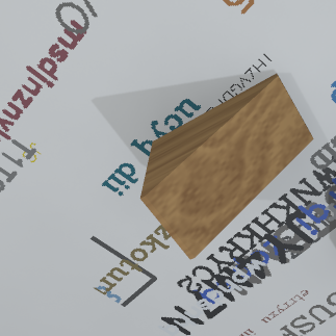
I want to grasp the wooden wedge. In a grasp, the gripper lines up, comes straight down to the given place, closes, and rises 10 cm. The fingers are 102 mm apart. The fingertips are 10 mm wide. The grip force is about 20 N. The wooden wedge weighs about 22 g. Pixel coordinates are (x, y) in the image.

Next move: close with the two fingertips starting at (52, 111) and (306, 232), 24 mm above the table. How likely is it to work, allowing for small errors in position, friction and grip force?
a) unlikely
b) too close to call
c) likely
b
